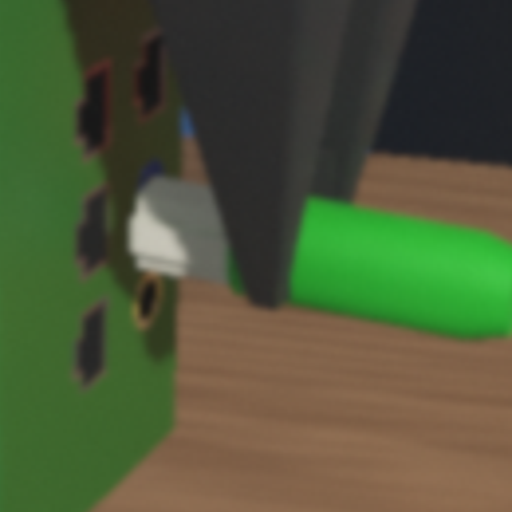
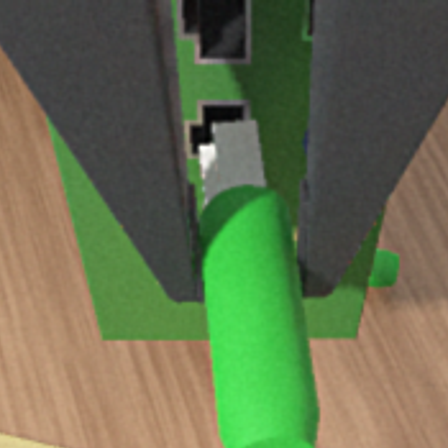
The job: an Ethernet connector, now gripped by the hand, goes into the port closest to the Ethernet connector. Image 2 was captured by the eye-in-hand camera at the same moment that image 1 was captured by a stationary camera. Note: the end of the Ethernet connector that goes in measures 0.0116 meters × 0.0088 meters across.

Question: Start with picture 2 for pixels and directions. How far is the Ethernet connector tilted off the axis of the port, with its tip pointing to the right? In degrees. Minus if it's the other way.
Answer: -4.5

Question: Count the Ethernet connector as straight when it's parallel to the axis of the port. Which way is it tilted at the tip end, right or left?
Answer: left

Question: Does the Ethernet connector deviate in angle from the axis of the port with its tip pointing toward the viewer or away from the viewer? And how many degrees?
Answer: toward, 0.2°

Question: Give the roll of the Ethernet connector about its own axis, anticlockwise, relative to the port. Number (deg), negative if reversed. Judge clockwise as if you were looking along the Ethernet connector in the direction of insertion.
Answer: 2.2

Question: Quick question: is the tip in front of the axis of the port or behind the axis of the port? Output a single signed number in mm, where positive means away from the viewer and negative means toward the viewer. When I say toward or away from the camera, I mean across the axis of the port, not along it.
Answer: -2.5

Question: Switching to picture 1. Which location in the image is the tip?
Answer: (144, 220)

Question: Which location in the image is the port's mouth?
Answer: (94, 230)

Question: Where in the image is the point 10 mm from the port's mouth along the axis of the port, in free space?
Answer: (157, 245)

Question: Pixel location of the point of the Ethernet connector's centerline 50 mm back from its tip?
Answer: (476, 286)

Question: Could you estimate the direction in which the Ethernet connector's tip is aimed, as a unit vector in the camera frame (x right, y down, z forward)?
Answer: [-0.97, -0.20, 0.17]

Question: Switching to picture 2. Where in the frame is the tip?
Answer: (235, 156)

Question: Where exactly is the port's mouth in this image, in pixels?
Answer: (223, 139)

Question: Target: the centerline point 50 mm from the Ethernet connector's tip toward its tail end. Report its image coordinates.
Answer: (269, 424)

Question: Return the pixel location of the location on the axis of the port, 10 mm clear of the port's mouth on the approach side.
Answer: (224, 184)

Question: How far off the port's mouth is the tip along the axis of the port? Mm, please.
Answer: 7.0 mm

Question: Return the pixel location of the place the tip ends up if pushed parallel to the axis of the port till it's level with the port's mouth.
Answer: (235, 125)

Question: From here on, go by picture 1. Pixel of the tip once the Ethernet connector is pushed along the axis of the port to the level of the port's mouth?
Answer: (101, 210)
